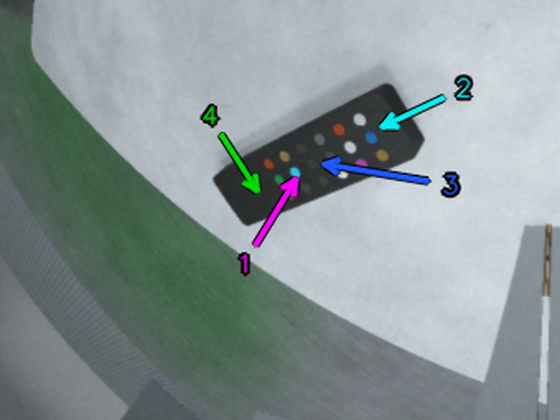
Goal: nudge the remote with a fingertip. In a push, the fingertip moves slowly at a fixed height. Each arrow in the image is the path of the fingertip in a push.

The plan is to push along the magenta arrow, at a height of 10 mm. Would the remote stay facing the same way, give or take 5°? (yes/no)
no
